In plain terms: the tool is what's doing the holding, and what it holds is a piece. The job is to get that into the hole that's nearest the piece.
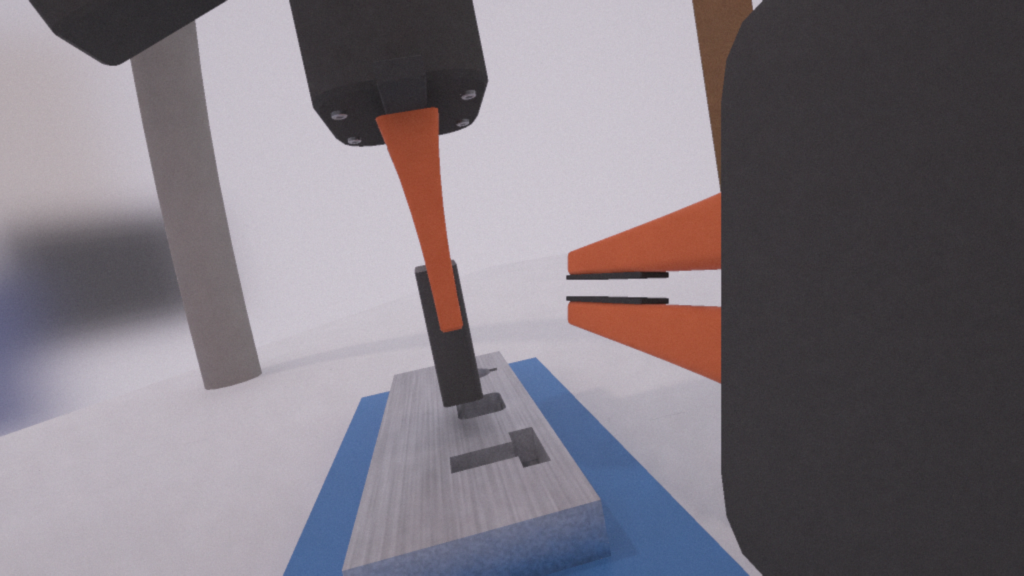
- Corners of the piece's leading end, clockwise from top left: (441, 388), (477, 380), (484, 398), (443, 408)
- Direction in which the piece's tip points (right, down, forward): [0.18, 0.97, 0.17]
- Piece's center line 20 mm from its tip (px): (451, 343)
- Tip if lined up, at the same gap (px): (477, 390)
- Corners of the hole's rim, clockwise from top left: (455, 401), (498, 391), (507, 409), (458, 421)
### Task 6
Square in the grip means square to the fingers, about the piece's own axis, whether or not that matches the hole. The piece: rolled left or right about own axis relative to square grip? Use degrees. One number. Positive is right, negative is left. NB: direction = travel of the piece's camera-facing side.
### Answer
0
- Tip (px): (461, 393)
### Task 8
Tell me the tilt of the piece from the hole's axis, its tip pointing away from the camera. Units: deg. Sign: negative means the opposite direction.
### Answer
4
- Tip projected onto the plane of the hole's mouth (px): (464, 407)
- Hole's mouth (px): (480, 405)
